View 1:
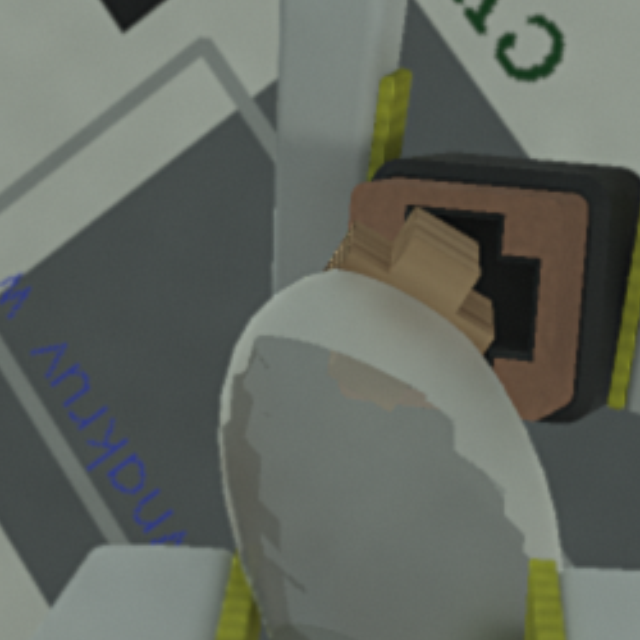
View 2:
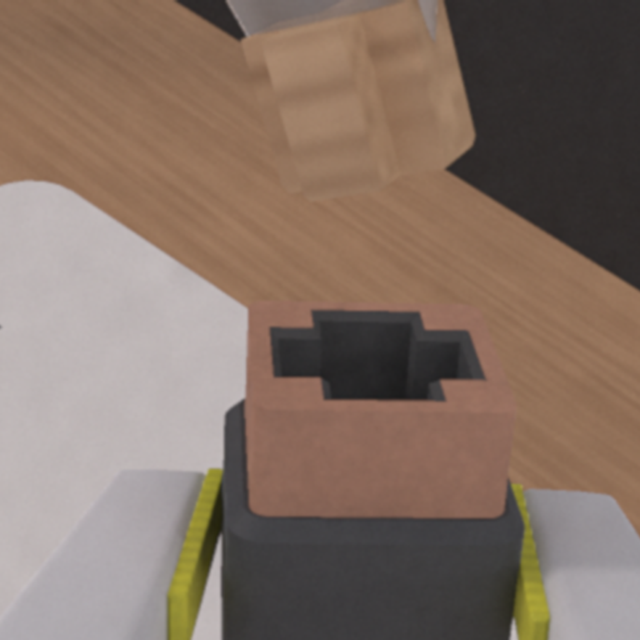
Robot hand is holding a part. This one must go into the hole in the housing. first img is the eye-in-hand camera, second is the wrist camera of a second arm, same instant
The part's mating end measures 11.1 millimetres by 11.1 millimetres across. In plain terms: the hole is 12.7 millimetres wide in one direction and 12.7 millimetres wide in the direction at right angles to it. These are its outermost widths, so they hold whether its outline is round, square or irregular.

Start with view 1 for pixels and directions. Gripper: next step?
Swing the part's tail end 14° up in the image and 14° farther from the camera, pivoting on its tip. Roll it 29° counterclockwise, as seen from its tail end. Move the part 1.7 mm down in the image and 1.5 mm farther from the camera. Then guide it straight in.
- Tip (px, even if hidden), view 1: (404, 288)
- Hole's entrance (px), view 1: (448, 300)
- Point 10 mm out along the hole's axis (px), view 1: (407, 313)
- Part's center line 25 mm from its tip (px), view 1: (398, 393)
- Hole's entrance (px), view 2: (374, 352)
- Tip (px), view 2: (380, 169)
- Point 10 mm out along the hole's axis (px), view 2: (385, 211)
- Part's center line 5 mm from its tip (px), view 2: (359, 90)
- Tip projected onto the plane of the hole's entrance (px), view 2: (366, 367)
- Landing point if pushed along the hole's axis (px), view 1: (460, 273)
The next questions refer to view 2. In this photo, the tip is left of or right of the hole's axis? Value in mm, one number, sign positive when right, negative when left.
-0.5
